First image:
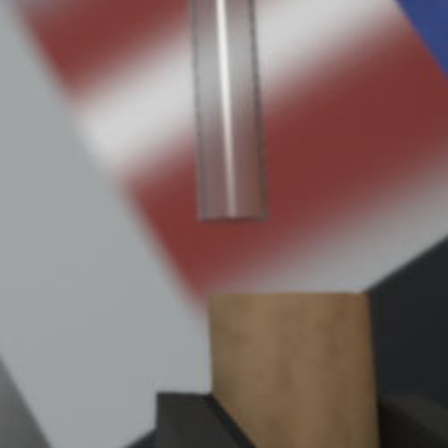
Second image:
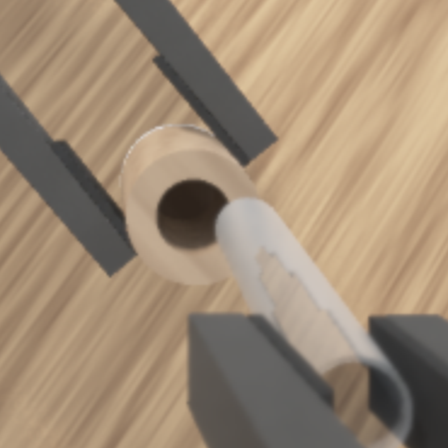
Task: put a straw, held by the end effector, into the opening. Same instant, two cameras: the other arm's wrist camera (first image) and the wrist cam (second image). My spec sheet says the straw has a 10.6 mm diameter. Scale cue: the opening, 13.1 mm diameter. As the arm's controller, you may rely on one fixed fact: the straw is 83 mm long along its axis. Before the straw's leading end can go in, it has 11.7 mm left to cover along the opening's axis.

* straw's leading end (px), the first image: (233, 220)
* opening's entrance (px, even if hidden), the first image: (285, 294)
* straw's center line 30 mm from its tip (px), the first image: (223, 38)
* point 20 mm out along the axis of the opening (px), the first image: (277, 164)
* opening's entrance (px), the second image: (194, 217)
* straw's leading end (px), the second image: (248, 230)
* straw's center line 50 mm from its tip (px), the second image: (300, 317)
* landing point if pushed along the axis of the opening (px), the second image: (239, 216)
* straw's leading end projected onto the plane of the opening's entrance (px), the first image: (237, 295)
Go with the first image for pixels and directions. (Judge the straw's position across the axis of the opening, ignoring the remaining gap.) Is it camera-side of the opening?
No.
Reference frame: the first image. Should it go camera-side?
Yes.
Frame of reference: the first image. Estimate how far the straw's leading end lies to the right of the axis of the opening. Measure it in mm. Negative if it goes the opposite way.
-7
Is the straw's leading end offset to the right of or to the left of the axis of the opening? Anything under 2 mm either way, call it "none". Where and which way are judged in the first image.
left
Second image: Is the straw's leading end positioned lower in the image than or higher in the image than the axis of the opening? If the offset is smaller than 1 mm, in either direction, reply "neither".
neither
